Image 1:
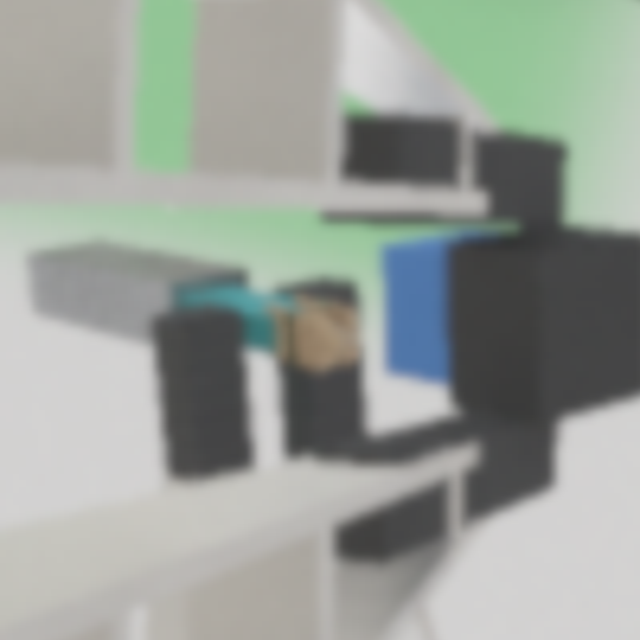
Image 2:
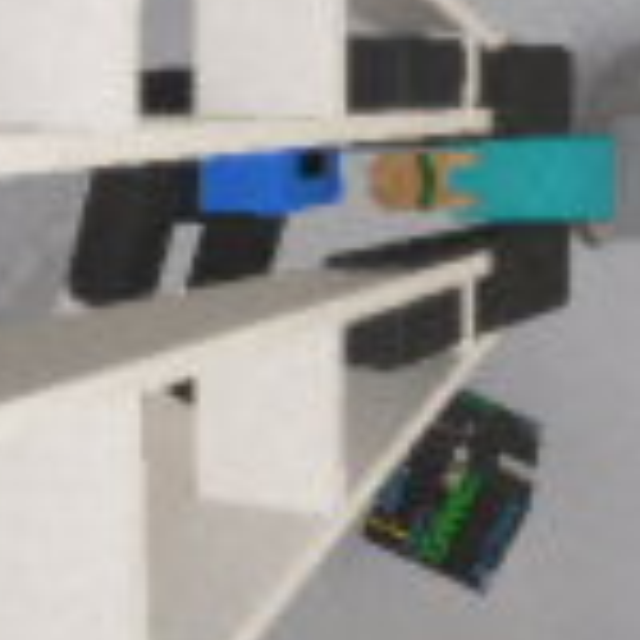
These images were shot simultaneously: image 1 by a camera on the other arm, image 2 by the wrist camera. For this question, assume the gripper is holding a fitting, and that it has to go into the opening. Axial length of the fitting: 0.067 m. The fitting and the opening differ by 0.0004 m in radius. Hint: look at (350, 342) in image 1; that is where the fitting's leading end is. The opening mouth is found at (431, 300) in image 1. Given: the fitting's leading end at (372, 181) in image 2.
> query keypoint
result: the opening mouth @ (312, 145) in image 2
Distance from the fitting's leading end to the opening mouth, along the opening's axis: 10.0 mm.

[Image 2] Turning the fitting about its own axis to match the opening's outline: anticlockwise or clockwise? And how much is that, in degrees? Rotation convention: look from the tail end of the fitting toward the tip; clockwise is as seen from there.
Hard to tell from this view: somewhere between 12 degrees clockwise and 17 degrees anticlockwise. A closer look or another angle would help.
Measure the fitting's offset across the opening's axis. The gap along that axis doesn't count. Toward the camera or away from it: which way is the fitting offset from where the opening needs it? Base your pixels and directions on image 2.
Toward
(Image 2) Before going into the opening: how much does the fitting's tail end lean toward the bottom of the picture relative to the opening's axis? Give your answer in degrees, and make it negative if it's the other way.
-3
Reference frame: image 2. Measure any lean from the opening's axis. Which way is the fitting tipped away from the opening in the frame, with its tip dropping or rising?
dropping
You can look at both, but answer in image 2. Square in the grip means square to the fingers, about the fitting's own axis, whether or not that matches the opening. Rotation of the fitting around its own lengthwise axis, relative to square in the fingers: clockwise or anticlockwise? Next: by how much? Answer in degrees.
Hard to tell from this view: somewhere between 4 degrees clockwise and 26 degrees anticlockwise. I'd look again from closer, or from another side.
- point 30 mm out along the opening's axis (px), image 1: (260, 273)
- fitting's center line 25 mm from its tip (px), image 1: (226, 313)
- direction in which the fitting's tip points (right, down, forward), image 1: [0.71, 0.16, -0.68]
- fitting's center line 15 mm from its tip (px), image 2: (503, 178)
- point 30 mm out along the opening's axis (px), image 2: (565, 153)
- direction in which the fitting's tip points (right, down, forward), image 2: [-0.94, 0.00, 0.35]
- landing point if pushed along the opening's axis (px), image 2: (290, 178)
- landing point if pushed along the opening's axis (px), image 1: (411, 353)
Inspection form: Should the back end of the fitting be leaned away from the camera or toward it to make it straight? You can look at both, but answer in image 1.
The back end should be leaned 3° toward the camera.
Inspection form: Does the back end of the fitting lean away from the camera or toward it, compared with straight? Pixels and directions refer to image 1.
The back end leans 3° away from the camera.
